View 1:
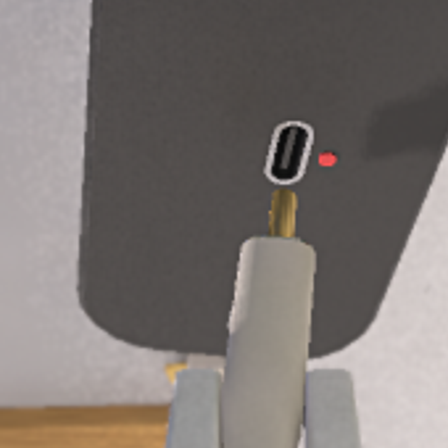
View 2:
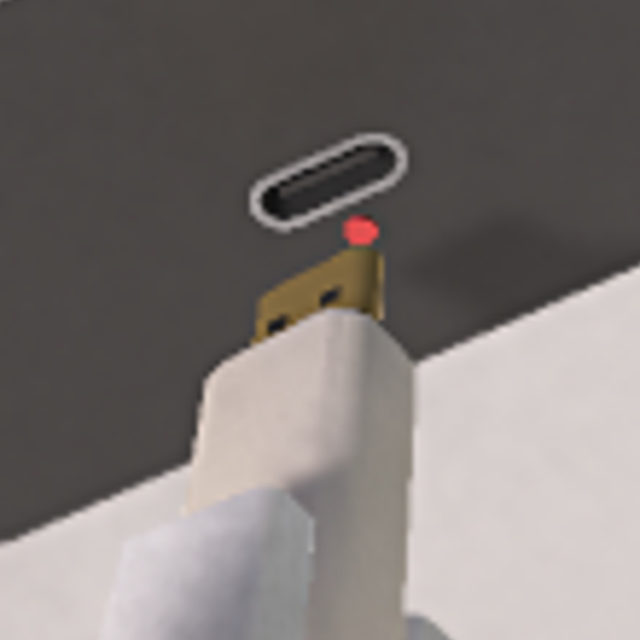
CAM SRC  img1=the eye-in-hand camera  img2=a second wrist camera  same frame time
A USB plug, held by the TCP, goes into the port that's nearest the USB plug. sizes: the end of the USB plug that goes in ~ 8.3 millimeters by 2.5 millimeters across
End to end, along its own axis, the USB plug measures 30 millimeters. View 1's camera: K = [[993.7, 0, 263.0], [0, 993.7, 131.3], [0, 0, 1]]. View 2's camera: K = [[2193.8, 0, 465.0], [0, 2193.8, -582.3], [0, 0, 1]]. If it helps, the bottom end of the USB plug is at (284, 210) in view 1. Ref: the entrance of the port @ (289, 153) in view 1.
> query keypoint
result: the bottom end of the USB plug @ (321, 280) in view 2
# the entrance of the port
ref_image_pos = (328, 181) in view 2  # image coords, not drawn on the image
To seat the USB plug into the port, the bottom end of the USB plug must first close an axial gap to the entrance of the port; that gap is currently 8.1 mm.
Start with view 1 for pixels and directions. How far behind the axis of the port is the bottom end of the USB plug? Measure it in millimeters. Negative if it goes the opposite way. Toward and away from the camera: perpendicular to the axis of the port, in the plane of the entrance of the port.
+1
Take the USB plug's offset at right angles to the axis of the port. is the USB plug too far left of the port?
yes
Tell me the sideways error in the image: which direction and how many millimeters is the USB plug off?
Left, 1 mm
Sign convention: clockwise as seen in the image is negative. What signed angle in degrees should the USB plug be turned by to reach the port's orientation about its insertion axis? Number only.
-9
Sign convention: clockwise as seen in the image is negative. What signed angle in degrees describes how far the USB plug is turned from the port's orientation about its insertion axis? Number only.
9
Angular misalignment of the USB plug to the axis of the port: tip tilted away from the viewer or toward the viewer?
Toward
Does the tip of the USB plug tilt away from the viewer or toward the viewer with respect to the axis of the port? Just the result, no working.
Toward
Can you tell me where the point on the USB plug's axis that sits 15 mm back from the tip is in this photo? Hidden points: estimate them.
(270, 333)
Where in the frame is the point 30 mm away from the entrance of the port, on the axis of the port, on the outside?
(294, 387)
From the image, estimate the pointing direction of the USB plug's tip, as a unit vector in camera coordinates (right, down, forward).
[0.10, -0.76, 0.64]
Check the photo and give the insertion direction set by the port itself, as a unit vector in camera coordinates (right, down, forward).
[0.00, -0.70, 0.71]
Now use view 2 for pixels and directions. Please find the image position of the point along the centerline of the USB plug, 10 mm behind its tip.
(306, 420)
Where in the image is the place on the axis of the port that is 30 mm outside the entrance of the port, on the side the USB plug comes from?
(360, 627)
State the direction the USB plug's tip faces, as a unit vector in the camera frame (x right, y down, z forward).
[0.02, -0.39, 0.92]
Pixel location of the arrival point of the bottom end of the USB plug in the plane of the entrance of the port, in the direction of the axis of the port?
(315, 179)
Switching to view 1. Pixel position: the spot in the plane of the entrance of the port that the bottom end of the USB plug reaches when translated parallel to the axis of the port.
(283, 156)
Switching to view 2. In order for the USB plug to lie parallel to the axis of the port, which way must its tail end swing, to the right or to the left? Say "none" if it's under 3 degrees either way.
Right
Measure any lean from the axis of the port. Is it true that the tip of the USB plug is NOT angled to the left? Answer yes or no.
yes
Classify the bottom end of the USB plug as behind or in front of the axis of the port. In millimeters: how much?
0 mm
